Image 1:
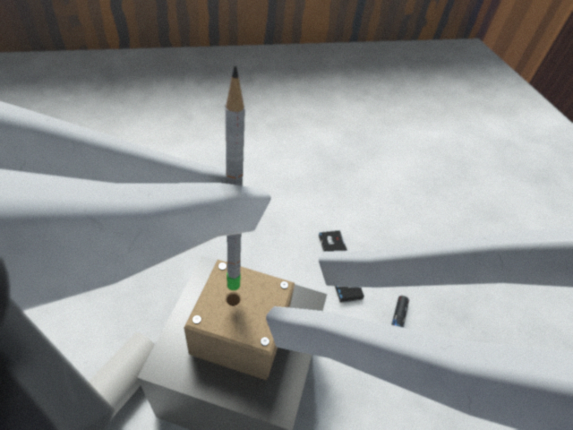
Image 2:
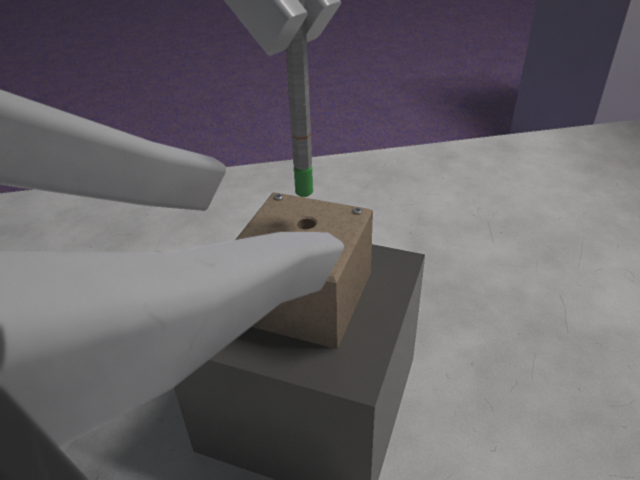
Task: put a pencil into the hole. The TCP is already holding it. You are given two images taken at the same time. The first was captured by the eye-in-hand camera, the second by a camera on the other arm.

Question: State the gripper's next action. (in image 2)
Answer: It's lined up and straight, so slide it straight in.
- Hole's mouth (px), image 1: (233, 299)
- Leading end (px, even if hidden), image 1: (233, 285)
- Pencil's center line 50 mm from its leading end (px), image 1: (234, 227)
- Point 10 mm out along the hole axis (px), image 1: (233, 290)
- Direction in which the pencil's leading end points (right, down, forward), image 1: [-0.10, 0.66, 0.75]
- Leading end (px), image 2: (304, 193)
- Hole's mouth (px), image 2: (306, 222)
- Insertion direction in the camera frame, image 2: [0.03, 0.80, 0.61]
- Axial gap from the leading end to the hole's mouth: 14.4 mm
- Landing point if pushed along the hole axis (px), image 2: (305, 222)
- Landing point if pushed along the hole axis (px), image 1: (233, 299)
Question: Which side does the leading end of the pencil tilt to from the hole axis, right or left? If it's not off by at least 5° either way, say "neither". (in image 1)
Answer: neither
